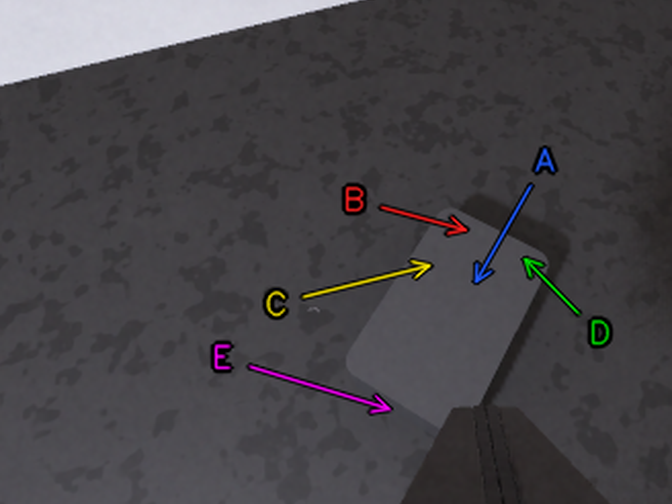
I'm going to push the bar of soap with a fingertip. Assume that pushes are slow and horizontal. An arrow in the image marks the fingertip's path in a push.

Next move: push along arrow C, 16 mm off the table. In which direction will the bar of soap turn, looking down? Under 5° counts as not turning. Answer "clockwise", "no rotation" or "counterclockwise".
clockwise
